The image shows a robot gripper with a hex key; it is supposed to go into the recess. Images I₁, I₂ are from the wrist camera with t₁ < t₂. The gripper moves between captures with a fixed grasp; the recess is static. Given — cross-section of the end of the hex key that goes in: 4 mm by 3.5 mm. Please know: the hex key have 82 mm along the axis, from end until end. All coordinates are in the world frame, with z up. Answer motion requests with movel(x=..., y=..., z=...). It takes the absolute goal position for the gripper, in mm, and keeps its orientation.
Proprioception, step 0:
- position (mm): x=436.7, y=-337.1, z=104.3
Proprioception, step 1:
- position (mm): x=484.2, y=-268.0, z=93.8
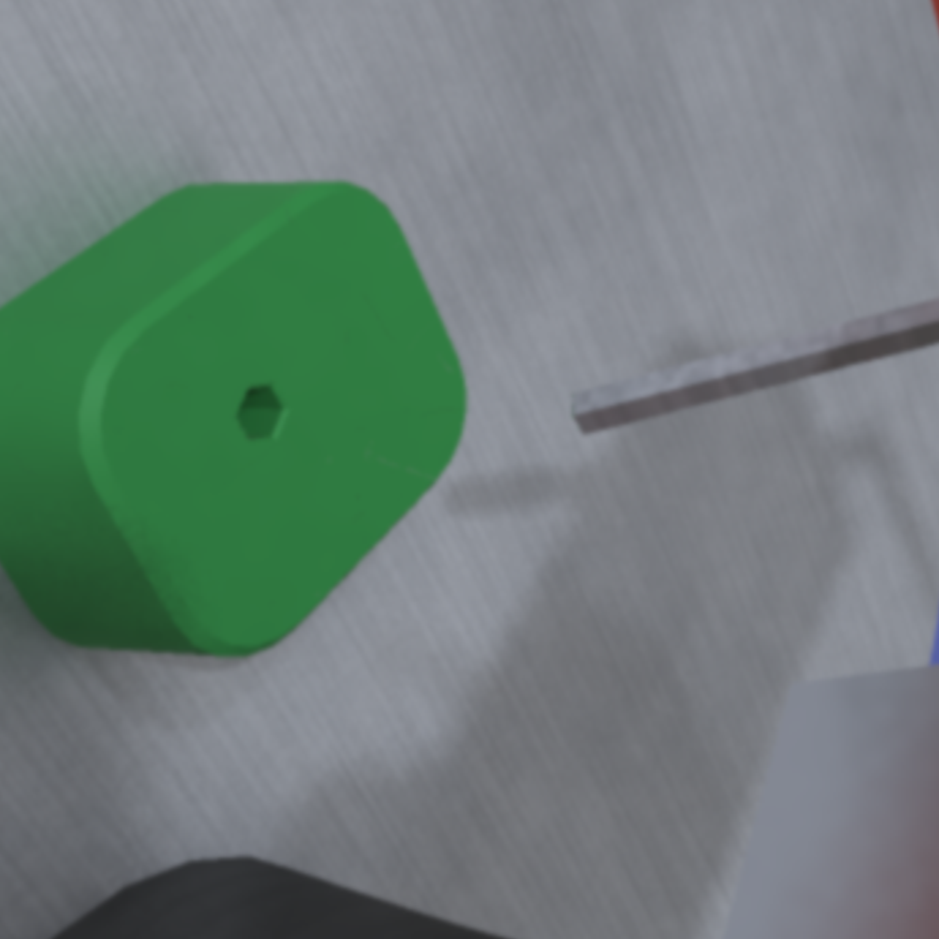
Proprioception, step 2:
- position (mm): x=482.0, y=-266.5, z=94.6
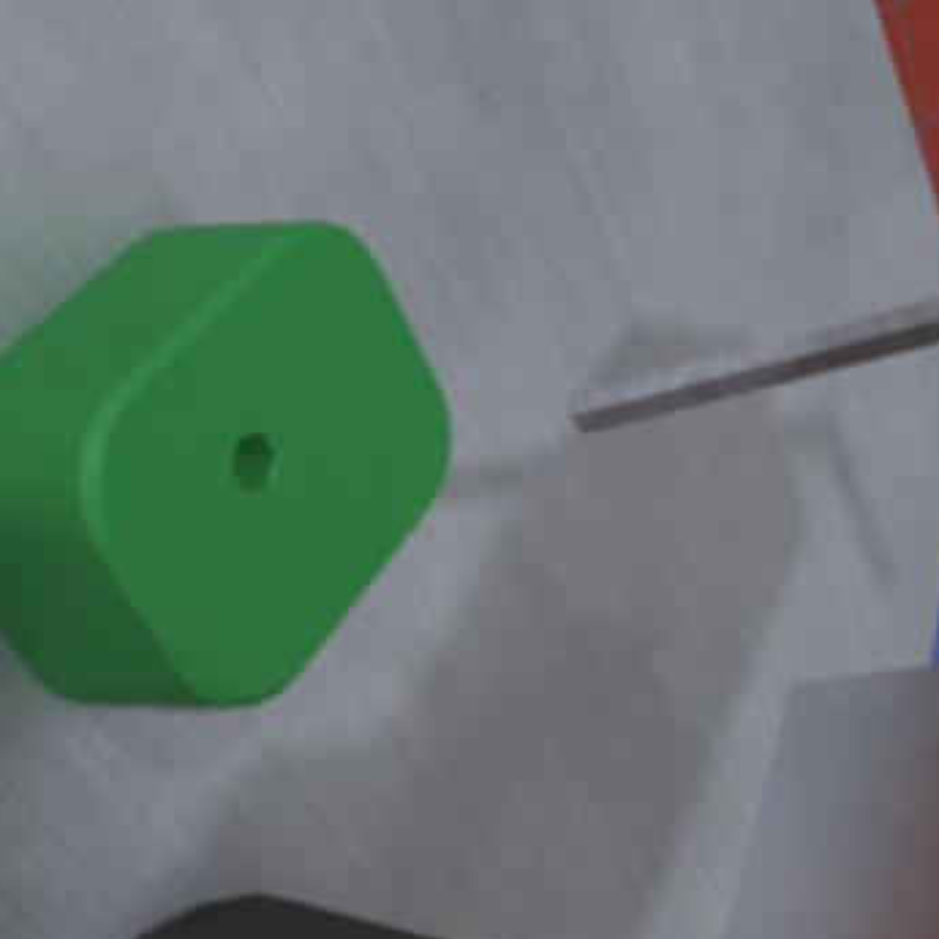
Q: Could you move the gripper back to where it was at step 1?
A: movel(x=484.2, y=-268.0, z=93.8)
